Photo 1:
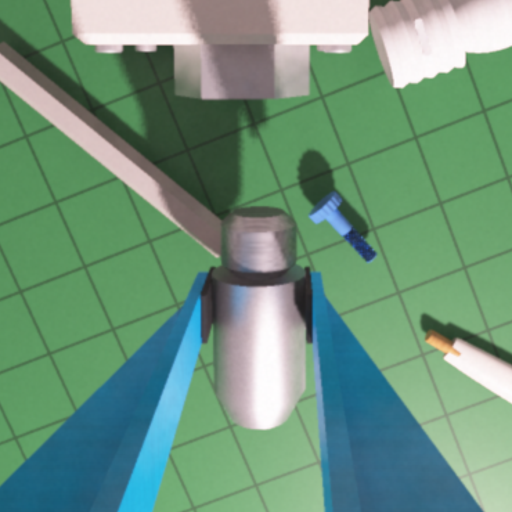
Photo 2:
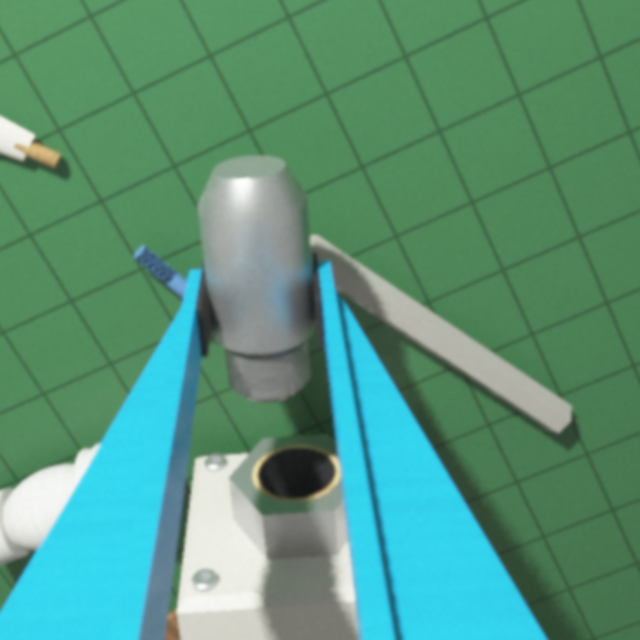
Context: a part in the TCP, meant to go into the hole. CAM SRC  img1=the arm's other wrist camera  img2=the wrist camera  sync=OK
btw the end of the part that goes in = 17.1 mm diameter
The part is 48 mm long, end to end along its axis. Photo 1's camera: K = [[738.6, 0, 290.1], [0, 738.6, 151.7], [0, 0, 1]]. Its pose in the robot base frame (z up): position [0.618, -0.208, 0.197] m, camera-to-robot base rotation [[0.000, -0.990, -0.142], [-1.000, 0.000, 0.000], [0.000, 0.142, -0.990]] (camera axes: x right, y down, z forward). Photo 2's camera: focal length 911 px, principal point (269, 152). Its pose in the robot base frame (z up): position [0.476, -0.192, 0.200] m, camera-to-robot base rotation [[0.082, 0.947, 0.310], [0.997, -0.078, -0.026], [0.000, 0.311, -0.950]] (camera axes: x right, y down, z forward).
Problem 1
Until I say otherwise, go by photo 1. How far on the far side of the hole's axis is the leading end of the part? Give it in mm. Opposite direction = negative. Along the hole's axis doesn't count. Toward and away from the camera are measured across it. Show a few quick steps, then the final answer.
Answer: Photo 1: tip at (258, 211), hole at (242, 94)
Photo 2: tip at (270, 386), hole at (296, 472)
Let g be the gap along the axis, d the offset away from photo 1's camera, and s the offset to the right in photo 1
s ≈ 3.5 mm
In photo 1 it looks 26.2 mm out along the axis: 1.0 g - 0.07 d = 26.2
In photo 2 it looks 17.2 mm out along the axis: 0.79 g + 0.61 d + 0.05 s = 17.2
Solving: g = 25.8 mm, d = -5.5 mm
Answer: -5.5
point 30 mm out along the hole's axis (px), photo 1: (243, 223)
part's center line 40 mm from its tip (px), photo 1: (259, 380)
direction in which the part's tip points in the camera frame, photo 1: [0.00, -0.99, -0.14]
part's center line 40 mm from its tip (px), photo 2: (253, 207)
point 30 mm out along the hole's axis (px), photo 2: (286, 353)
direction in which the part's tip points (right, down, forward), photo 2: [0.08, 0.95, 0.31]
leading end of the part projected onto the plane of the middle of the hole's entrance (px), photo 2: (279, 490)
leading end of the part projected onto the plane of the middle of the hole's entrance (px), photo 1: (257, 96)
